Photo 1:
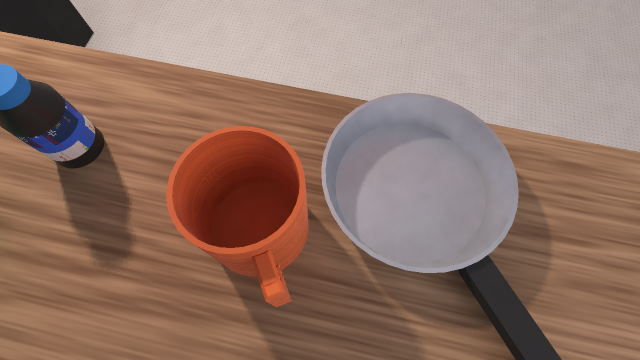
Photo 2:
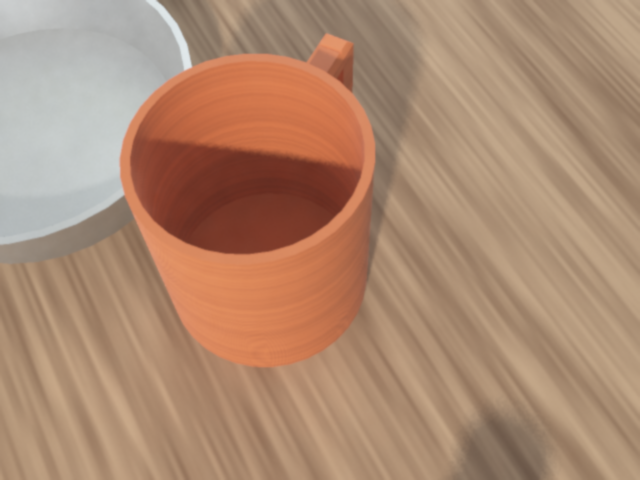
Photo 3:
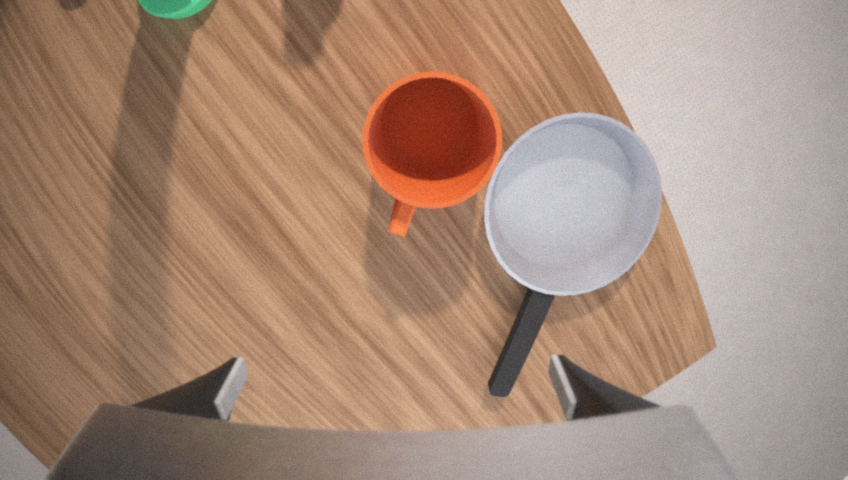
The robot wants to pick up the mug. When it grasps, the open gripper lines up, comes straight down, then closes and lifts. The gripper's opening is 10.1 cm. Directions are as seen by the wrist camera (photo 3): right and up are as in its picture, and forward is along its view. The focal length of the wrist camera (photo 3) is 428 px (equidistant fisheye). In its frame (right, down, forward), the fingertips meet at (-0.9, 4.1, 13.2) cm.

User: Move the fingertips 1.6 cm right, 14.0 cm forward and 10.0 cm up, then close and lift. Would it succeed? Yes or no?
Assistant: Yes
